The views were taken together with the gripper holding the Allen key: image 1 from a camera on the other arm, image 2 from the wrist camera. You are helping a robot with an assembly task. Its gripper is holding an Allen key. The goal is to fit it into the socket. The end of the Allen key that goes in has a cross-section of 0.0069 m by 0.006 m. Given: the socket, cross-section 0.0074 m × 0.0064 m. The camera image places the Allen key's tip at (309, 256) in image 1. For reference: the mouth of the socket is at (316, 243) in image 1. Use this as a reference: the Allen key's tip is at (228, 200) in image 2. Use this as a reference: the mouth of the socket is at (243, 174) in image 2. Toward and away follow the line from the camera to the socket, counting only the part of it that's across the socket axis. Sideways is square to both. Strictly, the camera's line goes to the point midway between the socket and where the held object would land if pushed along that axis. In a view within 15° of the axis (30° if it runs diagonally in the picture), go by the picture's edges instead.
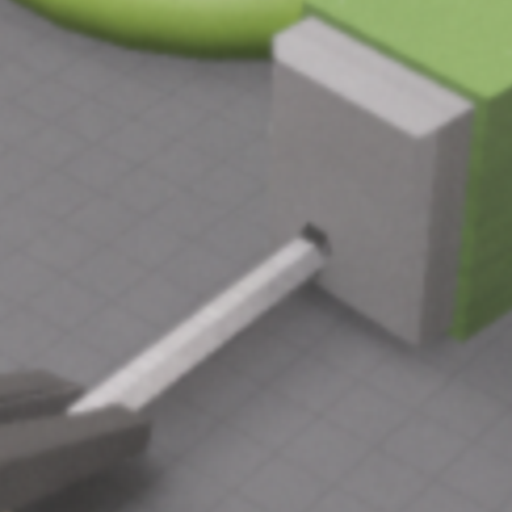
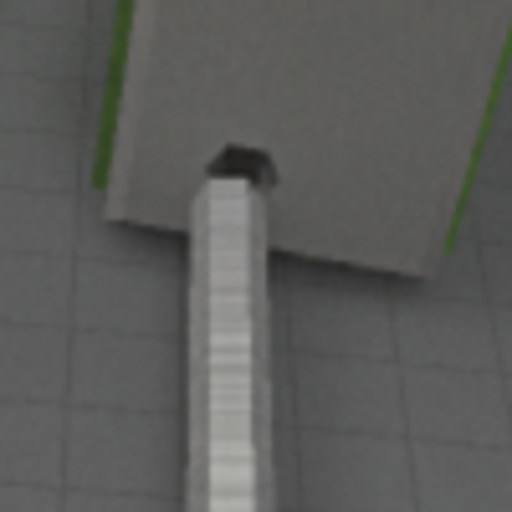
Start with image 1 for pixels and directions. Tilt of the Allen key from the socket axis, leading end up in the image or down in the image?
Up
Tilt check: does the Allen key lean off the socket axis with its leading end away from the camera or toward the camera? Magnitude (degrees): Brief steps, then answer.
Leading end at (309, 256)
30 mm back along its center line: (186, 349)
If it were straight, that would be at (172, 339)
The difference has a component of 6.5 px toward the camera
At about 3.44 px/mm, that's 6.5 / 3.44 = 1.9 mm
Its back end leans asin(1.9 / 30) = 4° that way, so its leading end points away from the camera
Answer: Away, 4°
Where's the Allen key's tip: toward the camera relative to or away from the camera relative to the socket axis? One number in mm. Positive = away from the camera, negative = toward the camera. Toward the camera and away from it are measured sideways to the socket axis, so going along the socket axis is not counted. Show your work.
Image 1: leading end at (309, 256), socket at (316, 243)
Image 2: leading end at (228, 200), socket at (243, 174)
Let g be the gap along the axis, d the offset away from image 1's camera, and s the offset downward in image 1
s ≈ 1.3 mm
In image 1 it looks 2.1 mm out along the axis: 0.81 g + 0.59 d = 2.1
In image 2 it looks -1.0 mm across the axis (right is positive): -0.68 d + 0.74 s = -1.0
Solving: g = 0.5 mm, d = 2.9 mm
Answer: 2.9
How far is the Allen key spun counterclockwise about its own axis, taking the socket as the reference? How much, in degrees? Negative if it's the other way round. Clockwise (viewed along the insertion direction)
9
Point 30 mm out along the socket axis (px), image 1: (178, 325)
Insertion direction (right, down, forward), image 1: [0.75, -0.38, 0.54]
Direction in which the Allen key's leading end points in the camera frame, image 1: [0.68, -0.42, 0.60]
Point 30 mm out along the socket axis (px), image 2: (210, 383)
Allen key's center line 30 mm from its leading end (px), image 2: (230, 418)
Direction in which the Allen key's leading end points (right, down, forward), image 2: [0.00, -0.77, 0.64]
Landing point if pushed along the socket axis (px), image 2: (228, 198)
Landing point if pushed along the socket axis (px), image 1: (311, 255)
